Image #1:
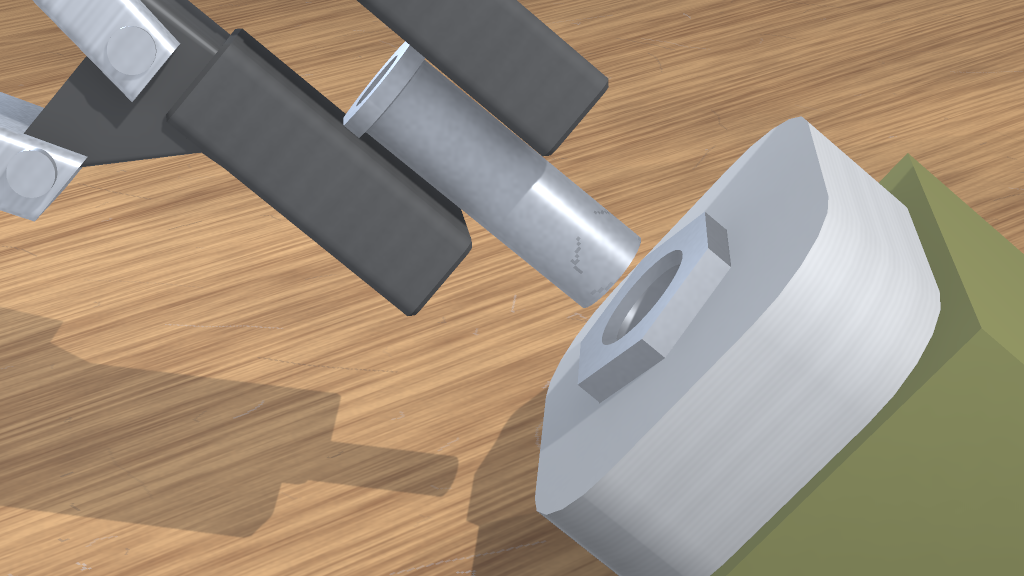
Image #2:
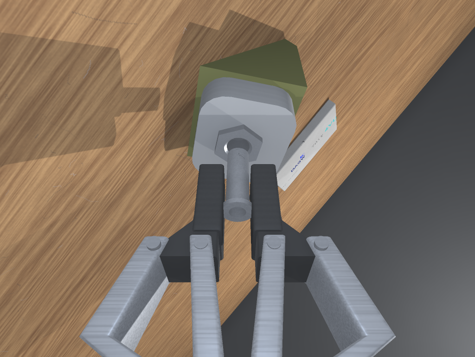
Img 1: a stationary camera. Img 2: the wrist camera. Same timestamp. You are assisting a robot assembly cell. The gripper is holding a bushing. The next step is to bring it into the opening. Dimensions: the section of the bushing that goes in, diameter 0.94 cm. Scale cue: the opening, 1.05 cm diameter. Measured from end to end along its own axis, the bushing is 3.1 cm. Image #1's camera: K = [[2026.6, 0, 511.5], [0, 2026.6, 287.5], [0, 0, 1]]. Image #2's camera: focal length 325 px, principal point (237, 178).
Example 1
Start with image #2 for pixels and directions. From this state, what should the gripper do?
It's lined up and straight, so slide it straight in.
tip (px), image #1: (611, 272)
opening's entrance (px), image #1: (641, 297)
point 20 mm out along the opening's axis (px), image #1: (495, 176)
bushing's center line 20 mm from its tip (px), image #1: (462, 150)
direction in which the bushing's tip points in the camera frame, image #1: [0.77, 0.62, 0.19]
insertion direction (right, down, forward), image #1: [0.76, 0.62, 0.19]
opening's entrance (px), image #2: (238, 148)
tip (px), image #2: (238, 155)
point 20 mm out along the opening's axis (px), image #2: (238, 181)
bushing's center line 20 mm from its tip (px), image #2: (237, 189)
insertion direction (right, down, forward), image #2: [0.00, -0.74, 0.67]
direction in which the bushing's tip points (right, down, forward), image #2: [0.01, -0.74, 0.67]
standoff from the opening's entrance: 4.3 mm
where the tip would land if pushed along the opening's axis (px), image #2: (238, 149)
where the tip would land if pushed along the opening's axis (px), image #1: (642, 298)
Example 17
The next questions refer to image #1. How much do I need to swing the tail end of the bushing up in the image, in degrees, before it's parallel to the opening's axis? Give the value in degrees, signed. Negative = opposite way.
0
